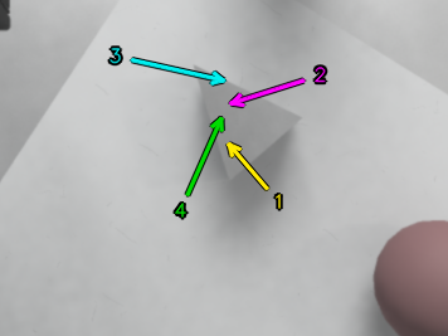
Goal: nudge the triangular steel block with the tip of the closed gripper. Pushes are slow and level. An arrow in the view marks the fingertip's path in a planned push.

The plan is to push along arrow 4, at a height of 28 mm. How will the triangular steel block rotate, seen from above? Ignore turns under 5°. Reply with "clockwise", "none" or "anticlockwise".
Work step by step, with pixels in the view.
The push goes from (187, 194) to (221, 118).
In the view, it goes mostly up.
The center of mass is at (241, 123).
The push's line passes left of the center of mass.
Pushing up, left of the center of mass, turns it clockwise.
Answer: clockwise
